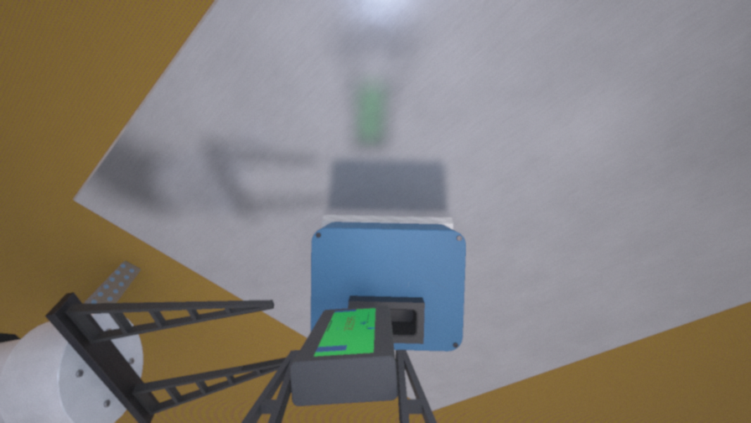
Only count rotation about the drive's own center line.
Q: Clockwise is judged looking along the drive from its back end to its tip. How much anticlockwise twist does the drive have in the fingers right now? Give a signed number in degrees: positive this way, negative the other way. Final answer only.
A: 3
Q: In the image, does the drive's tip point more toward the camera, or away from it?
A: Away
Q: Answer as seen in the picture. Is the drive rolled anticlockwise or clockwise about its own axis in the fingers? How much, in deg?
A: Anticlockwise, 3°
